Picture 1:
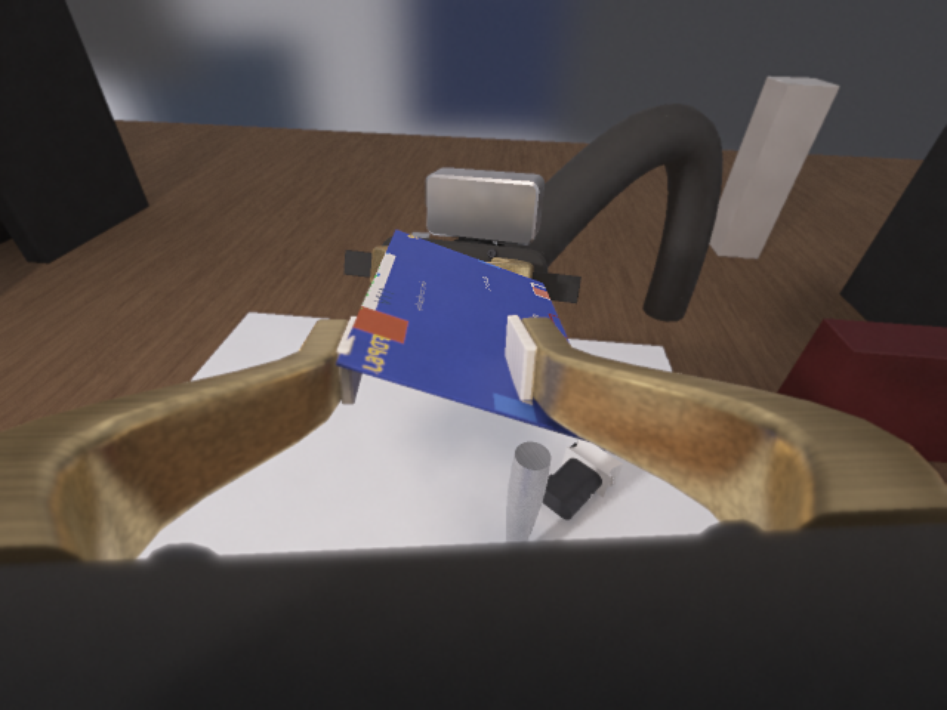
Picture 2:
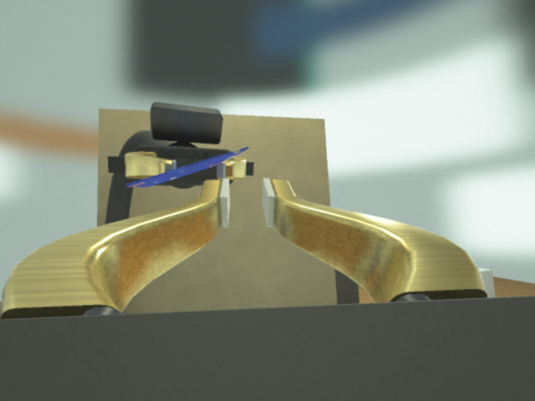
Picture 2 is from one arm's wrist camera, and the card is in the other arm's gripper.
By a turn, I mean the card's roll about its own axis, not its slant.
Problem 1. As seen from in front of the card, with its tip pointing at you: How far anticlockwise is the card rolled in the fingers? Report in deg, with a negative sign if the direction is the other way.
19
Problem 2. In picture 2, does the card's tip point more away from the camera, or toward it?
Toward
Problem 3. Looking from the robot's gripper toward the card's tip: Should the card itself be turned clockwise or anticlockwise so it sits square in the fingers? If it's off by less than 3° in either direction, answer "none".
Anticlockwise
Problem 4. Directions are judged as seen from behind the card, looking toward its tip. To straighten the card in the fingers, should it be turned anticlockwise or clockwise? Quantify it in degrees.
Anticlockwise, 19°
